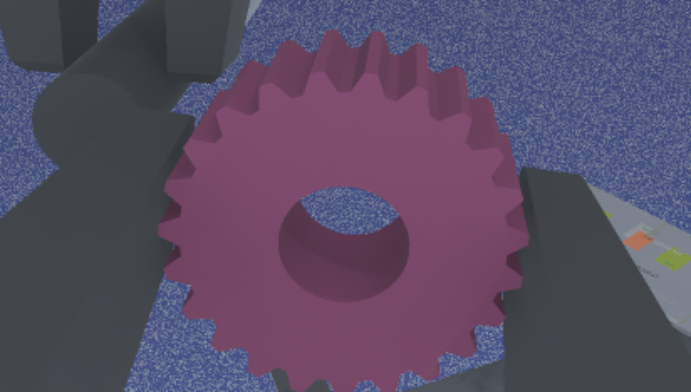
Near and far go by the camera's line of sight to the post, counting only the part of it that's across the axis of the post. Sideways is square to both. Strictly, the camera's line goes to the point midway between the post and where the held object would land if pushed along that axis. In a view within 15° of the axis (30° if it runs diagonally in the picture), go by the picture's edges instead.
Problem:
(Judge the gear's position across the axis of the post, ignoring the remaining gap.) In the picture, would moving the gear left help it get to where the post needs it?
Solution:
Yes
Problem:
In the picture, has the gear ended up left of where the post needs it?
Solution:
No
